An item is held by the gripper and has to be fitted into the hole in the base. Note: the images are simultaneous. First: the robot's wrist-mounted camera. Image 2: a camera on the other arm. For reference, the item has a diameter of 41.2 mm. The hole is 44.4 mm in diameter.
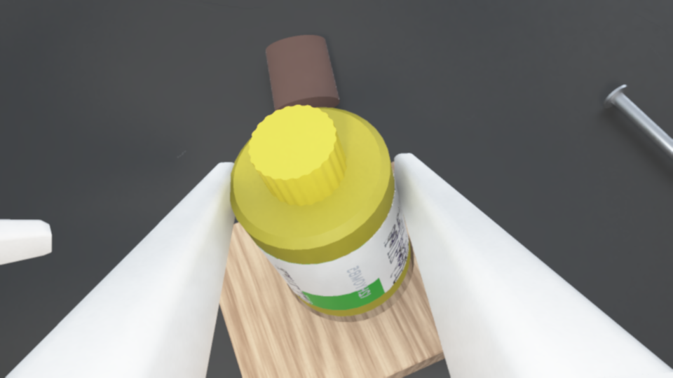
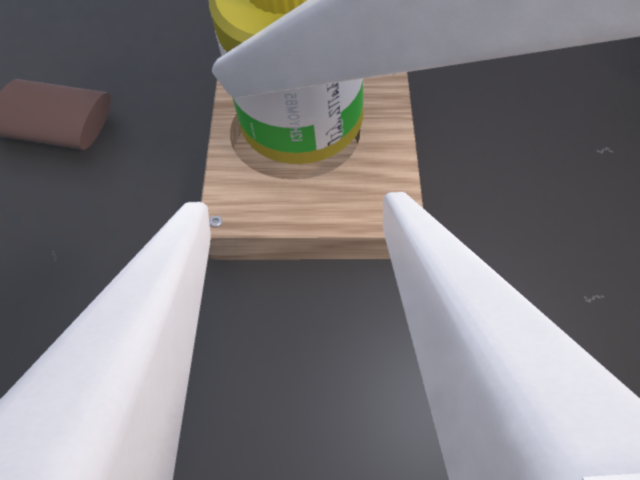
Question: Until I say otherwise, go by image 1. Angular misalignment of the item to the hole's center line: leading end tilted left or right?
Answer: right
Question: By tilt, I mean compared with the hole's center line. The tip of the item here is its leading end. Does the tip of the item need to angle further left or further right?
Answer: Further left
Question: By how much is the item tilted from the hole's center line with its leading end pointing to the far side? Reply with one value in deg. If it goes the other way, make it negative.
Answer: -1
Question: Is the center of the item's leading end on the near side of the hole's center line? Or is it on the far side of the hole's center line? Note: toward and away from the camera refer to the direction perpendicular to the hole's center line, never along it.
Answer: near side
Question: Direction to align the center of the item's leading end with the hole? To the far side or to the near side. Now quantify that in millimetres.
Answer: far side, 2.5 mm
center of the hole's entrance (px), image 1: [348, 257]
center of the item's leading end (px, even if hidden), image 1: [347, 256]
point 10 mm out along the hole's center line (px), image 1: [346, 245]
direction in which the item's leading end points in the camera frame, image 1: [0.21, 0.50, 0.84]
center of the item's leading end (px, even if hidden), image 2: [301, 117]
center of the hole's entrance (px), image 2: [295, 130]
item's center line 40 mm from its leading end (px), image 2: [289, 25]
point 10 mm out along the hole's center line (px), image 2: [294, 108]
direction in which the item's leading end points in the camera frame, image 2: [0.06, 0.49, 0.87]
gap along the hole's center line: 6.9 mm
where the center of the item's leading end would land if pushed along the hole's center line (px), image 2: [302, 131]
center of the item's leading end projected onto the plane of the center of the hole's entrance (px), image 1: [348, 264]
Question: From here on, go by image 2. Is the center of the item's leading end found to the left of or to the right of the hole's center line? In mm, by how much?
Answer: right, 2.4 mm
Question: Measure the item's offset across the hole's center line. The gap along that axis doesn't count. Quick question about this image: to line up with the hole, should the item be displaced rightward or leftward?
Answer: It should be displaced leftward.
